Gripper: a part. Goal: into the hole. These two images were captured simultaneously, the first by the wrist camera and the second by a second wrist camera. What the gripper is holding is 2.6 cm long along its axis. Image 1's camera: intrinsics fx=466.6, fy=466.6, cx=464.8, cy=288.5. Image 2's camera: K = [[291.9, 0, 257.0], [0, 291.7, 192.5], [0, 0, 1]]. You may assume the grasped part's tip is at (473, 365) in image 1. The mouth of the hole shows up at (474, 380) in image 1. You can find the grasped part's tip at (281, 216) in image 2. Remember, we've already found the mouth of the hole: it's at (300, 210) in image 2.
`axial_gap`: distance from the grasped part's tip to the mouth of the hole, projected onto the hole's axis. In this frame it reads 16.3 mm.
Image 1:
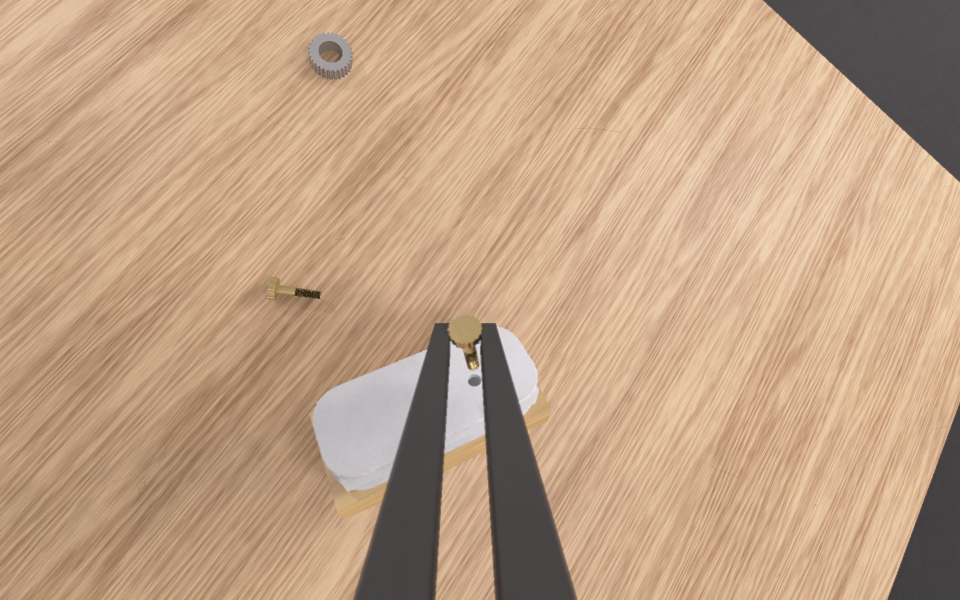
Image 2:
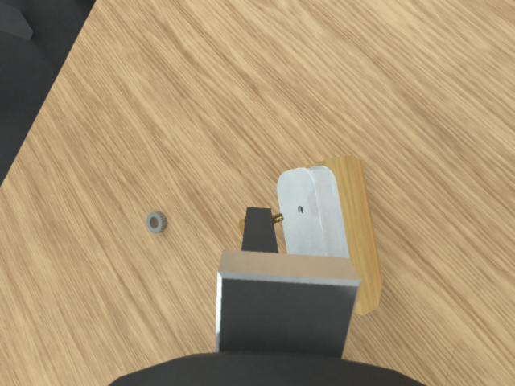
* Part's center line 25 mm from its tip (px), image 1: (465, 330)
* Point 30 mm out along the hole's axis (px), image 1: (475, 342)
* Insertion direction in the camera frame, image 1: [0.00, 0.61, 0.79]
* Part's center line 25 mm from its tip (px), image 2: (245, 229)
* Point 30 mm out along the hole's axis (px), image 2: (260, 218)
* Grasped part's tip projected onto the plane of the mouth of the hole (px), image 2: (302, 212)
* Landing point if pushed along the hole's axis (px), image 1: (472, 384)
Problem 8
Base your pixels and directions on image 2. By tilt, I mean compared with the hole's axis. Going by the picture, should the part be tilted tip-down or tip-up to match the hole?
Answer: tip-down
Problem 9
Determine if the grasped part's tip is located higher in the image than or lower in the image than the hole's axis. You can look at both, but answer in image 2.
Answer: Lower
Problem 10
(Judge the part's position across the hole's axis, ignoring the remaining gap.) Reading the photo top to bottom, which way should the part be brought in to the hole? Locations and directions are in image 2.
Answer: Toward the top
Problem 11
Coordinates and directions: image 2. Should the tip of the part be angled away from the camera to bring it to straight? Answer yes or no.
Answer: yes
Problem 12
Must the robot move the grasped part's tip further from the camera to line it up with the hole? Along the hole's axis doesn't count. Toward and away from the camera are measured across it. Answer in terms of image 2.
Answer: Yes
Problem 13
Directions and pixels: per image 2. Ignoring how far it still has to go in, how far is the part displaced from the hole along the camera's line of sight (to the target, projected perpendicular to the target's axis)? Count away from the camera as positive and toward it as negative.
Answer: -1 mm
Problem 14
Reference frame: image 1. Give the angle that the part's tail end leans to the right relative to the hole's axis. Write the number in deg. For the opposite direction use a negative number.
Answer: -7
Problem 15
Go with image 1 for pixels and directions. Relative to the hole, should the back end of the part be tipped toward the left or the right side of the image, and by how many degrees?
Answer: Toward the right side, 7 degrees
